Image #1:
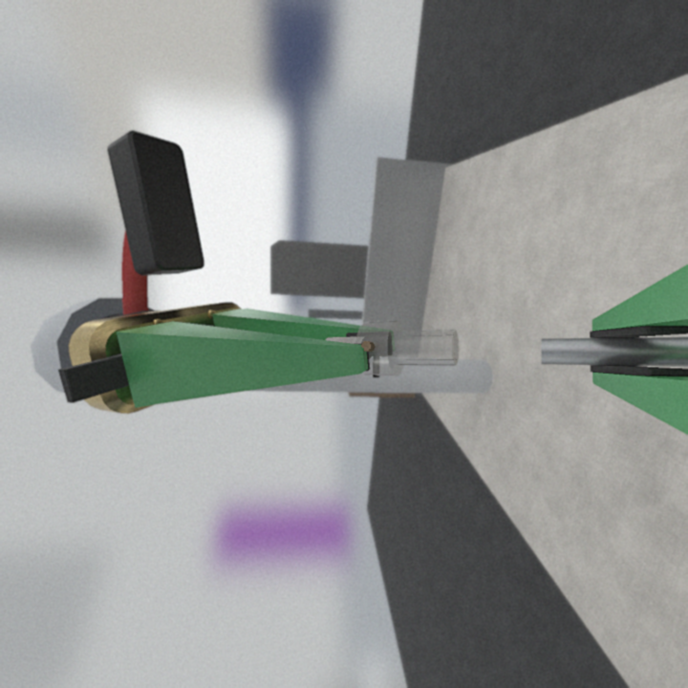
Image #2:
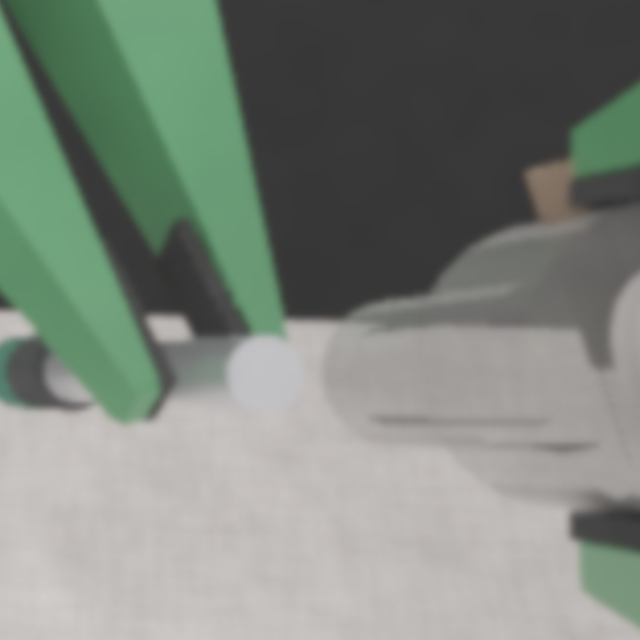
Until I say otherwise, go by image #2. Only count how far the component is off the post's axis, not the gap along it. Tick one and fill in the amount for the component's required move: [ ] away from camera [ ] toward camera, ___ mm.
Away from camera, 1.4 mm
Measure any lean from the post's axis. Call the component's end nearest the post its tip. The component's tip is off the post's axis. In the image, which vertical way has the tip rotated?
Down
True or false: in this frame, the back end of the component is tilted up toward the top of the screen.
True
